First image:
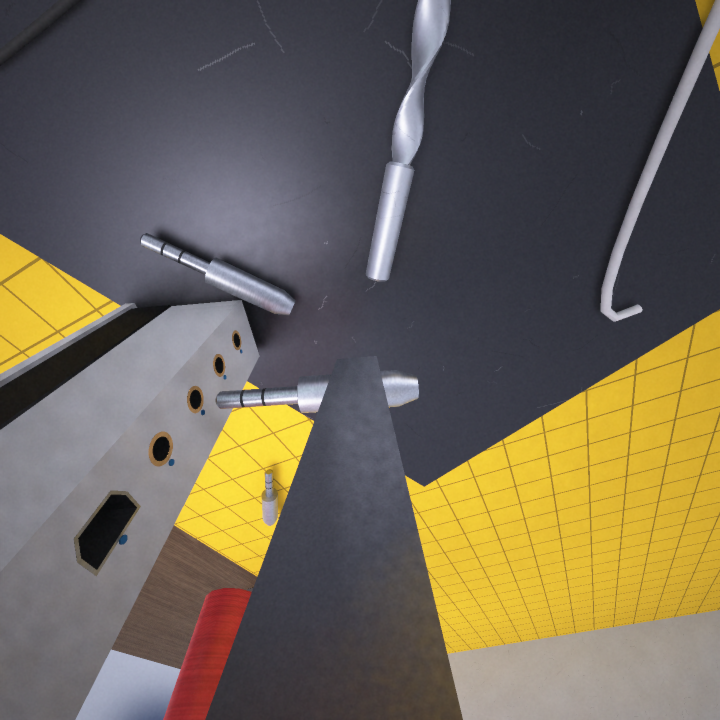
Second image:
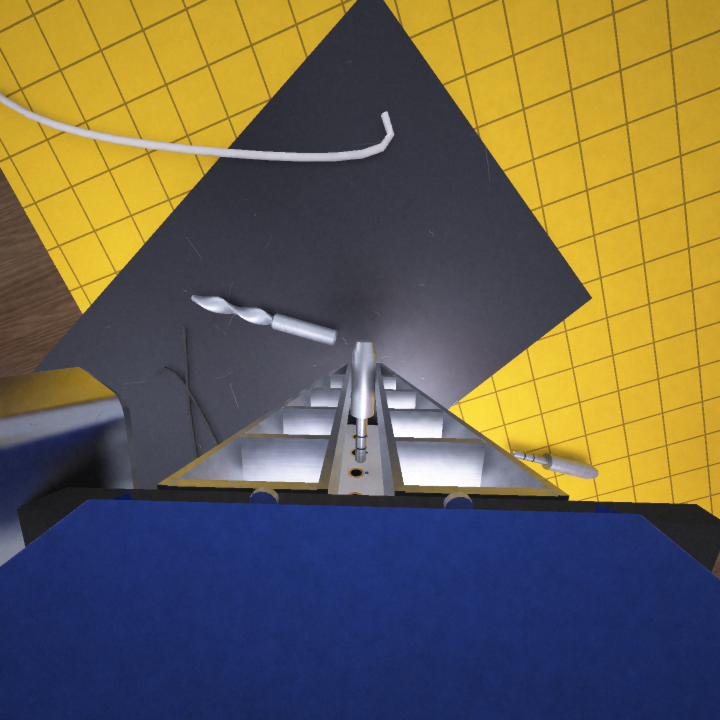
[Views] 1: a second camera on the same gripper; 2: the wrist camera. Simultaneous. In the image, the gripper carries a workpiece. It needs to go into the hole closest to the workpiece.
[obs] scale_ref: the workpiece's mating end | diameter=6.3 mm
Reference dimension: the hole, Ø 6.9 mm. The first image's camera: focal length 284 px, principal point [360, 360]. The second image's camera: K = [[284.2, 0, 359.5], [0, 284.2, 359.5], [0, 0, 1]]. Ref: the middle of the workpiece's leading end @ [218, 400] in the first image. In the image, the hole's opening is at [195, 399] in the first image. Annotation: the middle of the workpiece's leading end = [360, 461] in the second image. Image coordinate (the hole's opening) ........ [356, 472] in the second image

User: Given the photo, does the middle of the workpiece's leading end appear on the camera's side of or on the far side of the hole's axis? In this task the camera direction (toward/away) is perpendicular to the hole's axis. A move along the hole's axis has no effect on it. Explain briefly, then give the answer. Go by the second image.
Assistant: The second image: tip at [360, 461], hole at [356, 472]
The first image: tip at [218, 400], hole at [195, 399]
Let g be the gap along the axis, d the offset away from the second image's camera, and s the offset to the right in the second image
s ≈ 2.4 mm
In the second image it looks 6.4 mm out along the axis: 0.82 g + 0.57 d = 6.4
In the first image it looks 1.0 mm across the axis (down is positive): -0.63 d + 0.78 s = 1.0
Solving: g = 6.8 mm, d = 1.4 mm
So: Far side
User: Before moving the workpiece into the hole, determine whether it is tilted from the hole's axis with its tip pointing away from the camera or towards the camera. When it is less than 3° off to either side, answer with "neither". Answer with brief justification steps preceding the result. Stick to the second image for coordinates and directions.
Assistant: If it were straight, the workpiece would be seen about 57° from end-on
It's seen about 57° from end-on
Its tail end leans 57 - 57 = 0°
So: neither
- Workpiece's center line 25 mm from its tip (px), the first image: [287, 395]
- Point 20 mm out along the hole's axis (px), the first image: [251, 394]
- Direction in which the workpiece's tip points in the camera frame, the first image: [-1.00, 0.07, 0.01]
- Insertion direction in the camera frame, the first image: [-1.00, 0.08, 0.02]
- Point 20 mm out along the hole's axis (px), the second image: [356, 441]
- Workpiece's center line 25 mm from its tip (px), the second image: [361, 421]
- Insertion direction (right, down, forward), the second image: [-0.02, 0.97, 0.23]
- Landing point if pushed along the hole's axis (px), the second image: [360, 471]
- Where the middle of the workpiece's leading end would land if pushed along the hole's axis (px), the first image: [199, 401]
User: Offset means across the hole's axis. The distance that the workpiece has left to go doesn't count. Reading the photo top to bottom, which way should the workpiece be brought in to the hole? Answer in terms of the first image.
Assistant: Toward the top
